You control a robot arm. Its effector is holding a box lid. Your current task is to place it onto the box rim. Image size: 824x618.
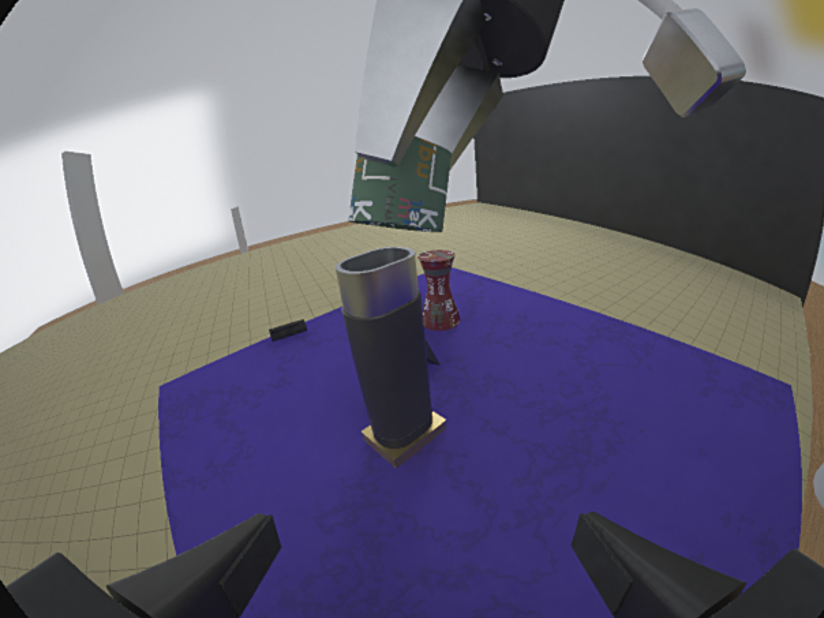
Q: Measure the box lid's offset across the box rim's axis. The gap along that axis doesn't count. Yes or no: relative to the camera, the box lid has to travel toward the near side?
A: No
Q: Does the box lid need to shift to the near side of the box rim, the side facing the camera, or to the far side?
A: far
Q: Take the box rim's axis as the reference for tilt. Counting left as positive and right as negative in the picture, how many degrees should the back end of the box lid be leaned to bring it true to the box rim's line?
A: 13.3°
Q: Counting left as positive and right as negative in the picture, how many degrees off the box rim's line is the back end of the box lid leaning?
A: -13.3°
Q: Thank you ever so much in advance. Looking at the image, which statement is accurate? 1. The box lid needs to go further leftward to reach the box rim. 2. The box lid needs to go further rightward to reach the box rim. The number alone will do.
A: 1
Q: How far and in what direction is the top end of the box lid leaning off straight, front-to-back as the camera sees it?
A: 14.7° away from the camera
